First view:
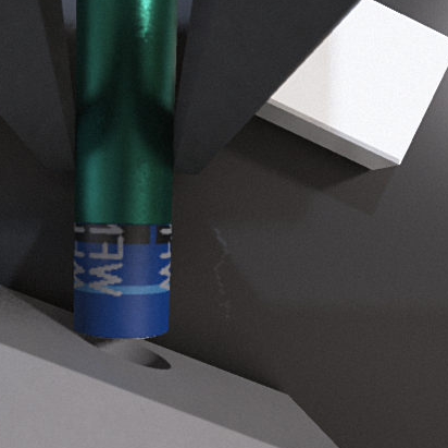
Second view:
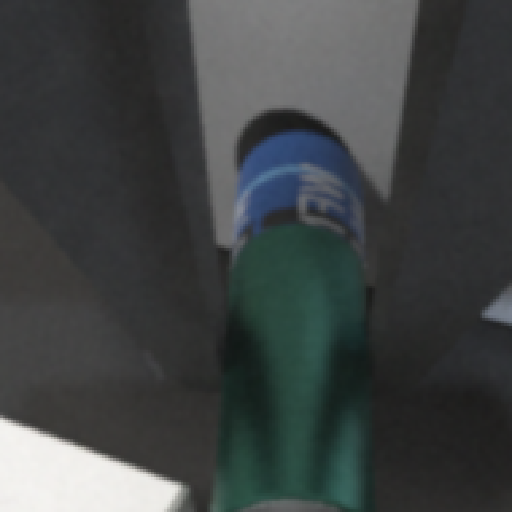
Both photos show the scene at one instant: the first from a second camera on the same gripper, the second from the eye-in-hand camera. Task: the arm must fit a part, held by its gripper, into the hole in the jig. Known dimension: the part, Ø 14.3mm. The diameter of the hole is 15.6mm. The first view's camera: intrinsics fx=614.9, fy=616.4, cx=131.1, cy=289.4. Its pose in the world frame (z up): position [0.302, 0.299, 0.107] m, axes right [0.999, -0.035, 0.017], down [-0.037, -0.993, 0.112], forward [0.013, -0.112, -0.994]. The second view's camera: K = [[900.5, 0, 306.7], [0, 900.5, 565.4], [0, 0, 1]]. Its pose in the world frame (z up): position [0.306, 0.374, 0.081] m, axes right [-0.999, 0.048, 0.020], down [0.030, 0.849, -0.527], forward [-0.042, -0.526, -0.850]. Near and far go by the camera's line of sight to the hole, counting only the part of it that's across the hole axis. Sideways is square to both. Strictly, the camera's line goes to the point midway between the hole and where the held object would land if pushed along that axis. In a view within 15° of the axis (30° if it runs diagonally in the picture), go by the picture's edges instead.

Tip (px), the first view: [121, 330]
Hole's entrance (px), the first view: [123, 347]
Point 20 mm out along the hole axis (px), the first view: [171, 223]
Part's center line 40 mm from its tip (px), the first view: [126, 53]
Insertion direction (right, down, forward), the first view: [-0.36, 0.93, 0.10]
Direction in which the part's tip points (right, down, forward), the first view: [-0.02, 0.99, 0.13]
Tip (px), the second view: [299, 188]
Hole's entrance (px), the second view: [296, 174]
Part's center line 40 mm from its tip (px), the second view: [294, 456]
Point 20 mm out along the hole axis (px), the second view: [229, 282]
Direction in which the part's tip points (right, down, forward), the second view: [0.01, -0.84, 0.54]
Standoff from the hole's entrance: 2 mm
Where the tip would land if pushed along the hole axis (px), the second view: [306, 176]
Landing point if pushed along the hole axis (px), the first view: [115, 344]
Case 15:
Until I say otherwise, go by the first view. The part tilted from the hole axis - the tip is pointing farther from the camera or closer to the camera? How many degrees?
Farther, 3°
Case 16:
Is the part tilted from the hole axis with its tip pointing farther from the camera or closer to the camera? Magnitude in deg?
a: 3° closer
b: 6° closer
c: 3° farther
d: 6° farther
c
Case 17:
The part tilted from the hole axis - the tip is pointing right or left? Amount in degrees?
Right, 20°
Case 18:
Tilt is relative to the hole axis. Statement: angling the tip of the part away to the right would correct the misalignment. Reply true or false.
false
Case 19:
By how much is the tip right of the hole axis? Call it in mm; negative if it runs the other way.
-1
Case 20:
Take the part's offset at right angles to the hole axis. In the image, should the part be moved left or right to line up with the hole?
Right
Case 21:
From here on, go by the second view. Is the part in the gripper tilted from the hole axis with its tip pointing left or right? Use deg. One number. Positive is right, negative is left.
-17
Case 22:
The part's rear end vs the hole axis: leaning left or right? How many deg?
Right, 17°
